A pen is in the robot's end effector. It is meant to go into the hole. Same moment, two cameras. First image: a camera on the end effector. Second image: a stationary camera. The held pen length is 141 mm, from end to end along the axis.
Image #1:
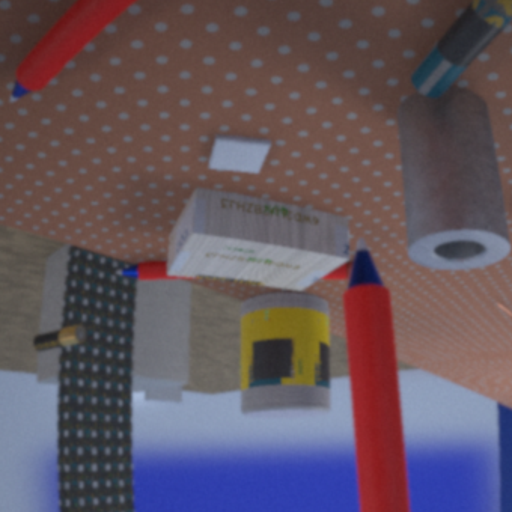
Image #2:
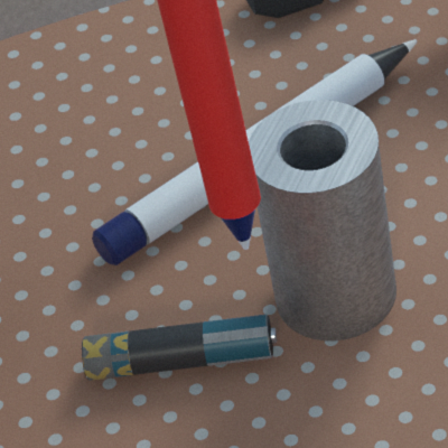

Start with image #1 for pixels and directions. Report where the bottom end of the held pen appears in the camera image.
(360, 238)

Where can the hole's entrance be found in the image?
(459, 251)

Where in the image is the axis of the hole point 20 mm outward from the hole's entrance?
(464, 316)

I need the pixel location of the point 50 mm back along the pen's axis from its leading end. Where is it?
(380, 456)

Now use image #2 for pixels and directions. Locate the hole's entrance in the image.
(312, 145)

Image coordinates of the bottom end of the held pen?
(246, 247)

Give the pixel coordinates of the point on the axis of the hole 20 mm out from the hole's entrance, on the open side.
(302, 80)

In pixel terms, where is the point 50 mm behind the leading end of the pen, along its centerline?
(202, 63)

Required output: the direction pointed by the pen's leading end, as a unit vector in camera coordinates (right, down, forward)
[0.09, 0.75, 0.65]

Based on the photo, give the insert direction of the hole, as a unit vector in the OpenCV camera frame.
[0.06, 0.72, 0.69]

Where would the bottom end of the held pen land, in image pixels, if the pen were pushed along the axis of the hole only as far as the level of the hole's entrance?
(251, 275)

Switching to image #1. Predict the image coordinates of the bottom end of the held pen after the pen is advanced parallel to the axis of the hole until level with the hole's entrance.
(359, 206)

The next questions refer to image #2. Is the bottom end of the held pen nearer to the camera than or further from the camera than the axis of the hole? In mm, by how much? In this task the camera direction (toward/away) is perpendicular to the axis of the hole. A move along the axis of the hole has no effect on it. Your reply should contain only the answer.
nearer, 35.8 mm

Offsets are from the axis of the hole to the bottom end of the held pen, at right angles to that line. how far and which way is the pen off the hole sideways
18.1 mm left

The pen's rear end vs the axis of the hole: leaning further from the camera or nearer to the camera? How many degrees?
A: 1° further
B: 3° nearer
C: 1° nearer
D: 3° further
D

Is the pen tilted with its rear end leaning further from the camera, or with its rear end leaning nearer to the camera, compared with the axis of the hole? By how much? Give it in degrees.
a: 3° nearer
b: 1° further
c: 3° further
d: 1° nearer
c

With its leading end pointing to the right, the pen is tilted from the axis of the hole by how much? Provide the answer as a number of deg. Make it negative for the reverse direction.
1

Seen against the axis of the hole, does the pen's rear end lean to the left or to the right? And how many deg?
left, 1°
